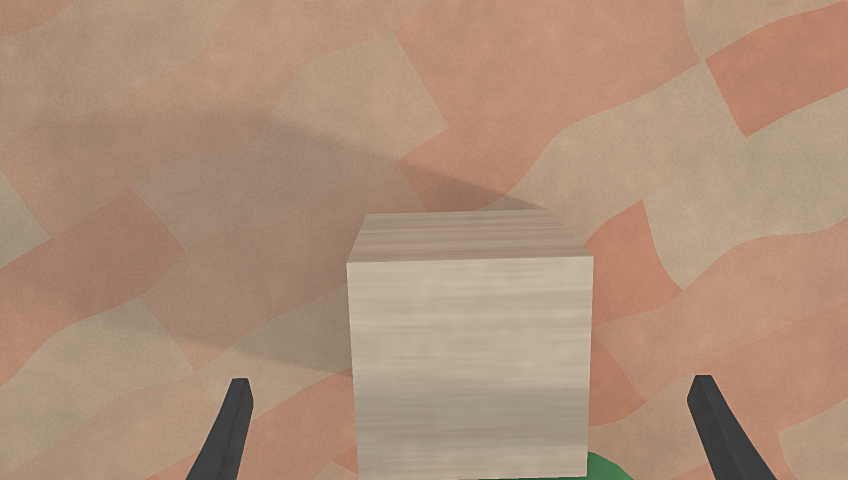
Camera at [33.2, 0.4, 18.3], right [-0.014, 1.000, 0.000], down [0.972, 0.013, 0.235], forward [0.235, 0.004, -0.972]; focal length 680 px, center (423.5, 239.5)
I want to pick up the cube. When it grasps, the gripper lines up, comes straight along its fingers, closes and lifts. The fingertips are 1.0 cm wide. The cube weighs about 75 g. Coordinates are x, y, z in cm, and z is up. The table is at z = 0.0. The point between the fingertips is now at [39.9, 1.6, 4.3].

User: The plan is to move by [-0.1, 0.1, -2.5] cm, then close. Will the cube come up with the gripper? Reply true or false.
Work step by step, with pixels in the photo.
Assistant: Open fingertips: [277, 343] and [657, 340]
Their height above the table: 1.8 cm
Way in: clear.
The fingers overlap it by 3.7 cm from their tips.
Width at the pads: 4.9 cm
Once gripped, the pads press on it head-on.
Weight: about 75 g
Center of mass: [464, 330]
The pads can hold that.
Answer: true
